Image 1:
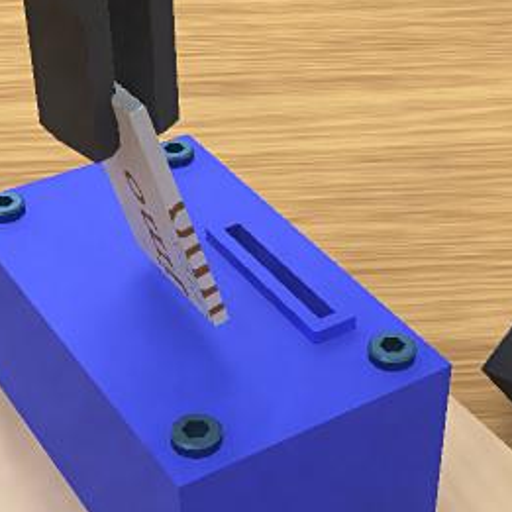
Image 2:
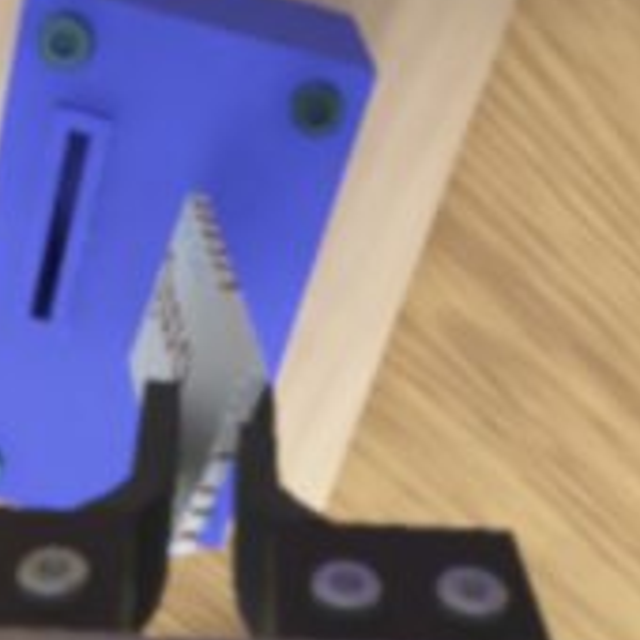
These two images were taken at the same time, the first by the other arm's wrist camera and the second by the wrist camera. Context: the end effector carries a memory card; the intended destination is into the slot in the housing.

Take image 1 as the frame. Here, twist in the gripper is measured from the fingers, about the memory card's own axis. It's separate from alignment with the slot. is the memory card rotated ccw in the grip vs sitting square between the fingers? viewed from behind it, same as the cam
no
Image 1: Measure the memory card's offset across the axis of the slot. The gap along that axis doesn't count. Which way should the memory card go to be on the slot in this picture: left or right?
right
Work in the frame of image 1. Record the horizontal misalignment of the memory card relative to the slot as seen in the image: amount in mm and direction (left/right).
12.8 mm left
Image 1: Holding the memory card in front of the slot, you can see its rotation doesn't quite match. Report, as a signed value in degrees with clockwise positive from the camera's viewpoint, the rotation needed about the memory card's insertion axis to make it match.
-3 degrees
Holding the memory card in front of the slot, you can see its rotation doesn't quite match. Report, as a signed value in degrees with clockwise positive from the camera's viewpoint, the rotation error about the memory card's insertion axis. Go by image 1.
+3 degrees
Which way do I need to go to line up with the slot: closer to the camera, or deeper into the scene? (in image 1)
Deeper into the scene.
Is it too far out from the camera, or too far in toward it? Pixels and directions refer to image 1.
Too far in toward the camera, 4.8 mm.
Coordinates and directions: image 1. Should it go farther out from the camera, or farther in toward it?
Farther out from the camera, 4.8 mm.
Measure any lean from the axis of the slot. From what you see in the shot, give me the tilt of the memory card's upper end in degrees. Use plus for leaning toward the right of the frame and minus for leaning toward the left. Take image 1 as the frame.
-15°
